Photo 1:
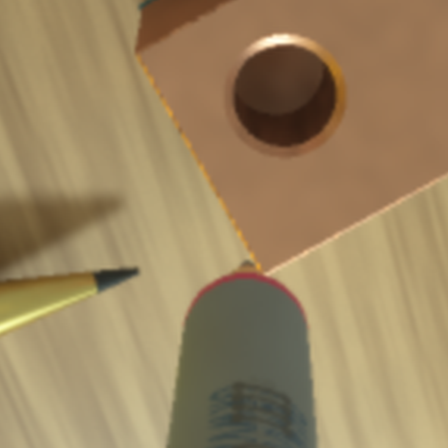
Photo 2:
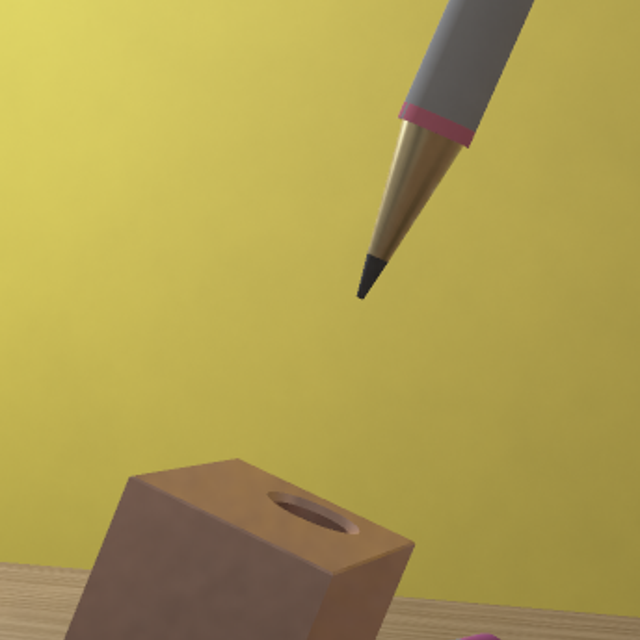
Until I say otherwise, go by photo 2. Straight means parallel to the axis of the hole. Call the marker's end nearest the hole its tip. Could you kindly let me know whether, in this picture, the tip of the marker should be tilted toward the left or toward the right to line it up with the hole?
The tip should be tilted toward the right.
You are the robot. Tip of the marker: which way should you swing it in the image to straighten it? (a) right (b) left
a
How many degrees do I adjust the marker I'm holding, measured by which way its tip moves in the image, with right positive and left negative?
2°
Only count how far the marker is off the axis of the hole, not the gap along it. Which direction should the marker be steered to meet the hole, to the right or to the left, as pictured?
It should be steered to the right.
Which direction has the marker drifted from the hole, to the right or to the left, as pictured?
It has drifted to the left.
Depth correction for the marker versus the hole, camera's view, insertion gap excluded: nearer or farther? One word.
nearer
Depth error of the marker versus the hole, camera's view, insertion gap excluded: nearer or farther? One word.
farther
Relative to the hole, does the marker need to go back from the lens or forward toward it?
Forward toward the lens, 15.5 mm.
